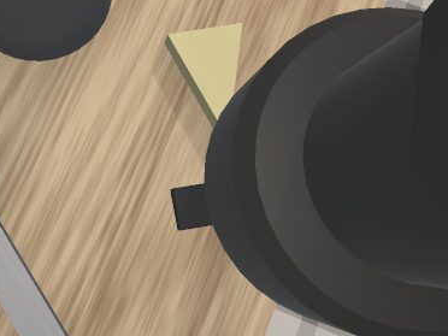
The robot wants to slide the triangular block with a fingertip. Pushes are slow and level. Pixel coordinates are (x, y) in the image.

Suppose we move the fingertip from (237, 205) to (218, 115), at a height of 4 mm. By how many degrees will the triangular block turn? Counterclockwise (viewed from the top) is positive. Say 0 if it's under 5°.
0
